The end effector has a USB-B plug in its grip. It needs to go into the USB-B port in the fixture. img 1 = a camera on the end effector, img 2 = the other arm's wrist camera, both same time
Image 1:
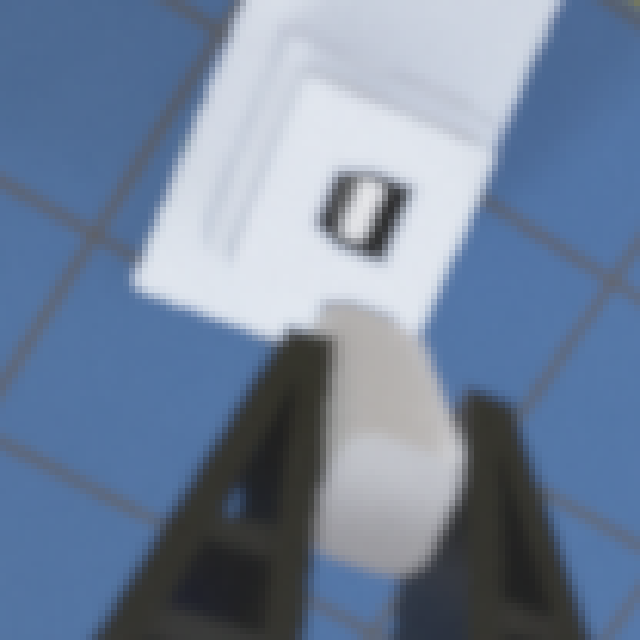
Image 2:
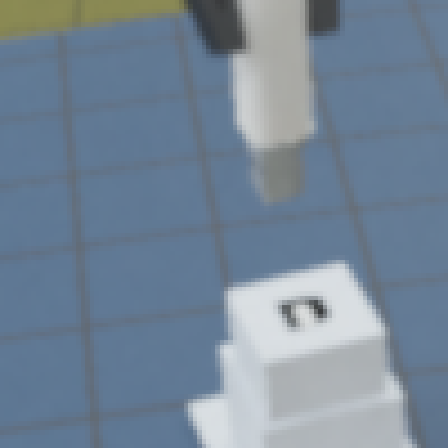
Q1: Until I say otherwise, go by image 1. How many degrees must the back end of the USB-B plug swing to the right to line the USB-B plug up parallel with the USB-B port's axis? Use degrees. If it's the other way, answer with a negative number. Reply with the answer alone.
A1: 1

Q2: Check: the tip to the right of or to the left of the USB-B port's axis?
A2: Left

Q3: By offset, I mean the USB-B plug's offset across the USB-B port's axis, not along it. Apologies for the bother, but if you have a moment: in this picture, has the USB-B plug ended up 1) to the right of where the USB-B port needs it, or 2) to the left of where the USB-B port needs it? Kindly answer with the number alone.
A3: 2

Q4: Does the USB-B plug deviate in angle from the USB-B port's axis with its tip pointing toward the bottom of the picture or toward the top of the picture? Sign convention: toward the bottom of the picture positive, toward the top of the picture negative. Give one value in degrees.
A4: 0

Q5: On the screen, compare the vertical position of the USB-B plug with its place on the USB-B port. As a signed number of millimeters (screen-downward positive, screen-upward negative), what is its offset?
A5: +8.3 mm

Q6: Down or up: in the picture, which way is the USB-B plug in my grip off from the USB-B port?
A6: down
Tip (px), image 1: (346, 338)
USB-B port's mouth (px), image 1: (362, 211)
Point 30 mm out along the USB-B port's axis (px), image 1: (391, 279)
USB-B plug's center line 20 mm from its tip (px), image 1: (359, 399)
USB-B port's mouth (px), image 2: (304, 311)
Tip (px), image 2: (279, 189)
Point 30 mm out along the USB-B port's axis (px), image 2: (292, 164)
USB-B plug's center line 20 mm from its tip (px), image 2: (272, 86)
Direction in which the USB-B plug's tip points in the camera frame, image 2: [0.06, 0.69, 0.72]
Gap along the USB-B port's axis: 19.9 mm
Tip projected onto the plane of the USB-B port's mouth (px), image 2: (288, 283)
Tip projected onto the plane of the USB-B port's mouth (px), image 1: (332, 287)

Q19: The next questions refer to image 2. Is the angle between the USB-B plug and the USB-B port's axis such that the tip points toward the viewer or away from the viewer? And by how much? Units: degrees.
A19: 0°
